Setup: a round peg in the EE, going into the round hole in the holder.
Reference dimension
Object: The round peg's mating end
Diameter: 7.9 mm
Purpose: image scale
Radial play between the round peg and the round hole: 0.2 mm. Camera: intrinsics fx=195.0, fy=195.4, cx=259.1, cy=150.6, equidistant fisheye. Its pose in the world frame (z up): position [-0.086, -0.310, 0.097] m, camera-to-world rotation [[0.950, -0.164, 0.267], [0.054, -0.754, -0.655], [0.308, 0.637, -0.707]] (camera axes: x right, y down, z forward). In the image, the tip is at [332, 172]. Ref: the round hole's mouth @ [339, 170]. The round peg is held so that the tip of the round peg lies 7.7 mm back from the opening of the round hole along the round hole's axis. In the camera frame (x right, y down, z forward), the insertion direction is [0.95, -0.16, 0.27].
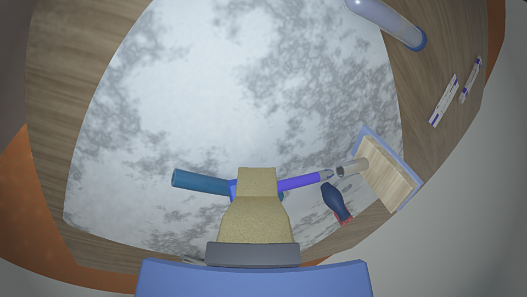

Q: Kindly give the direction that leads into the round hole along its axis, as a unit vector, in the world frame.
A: [1.00, -0.01, 0.00]

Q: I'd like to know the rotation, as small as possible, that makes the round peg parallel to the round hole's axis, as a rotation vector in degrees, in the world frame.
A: [0, 0, 0]

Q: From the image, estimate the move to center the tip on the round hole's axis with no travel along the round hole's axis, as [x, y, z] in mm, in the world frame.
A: [0.0, 0.0, -0.1]

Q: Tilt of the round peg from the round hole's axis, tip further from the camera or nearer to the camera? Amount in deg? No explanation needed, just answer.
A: 0°
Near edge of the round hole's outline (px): [343, 169]
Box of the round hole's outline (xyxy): [336, 165, 343, 176]
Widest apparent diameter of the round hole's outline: 11 px
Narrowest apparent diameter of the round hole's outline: 6 px
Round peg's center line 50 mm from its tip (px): [270, 188]
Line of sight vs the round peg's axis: 55°
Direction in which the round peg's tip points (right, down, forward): [0.95, -0.16, 0.27]
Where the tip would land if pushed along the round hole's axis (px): [339, 170]
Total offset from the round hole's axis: 0 mm
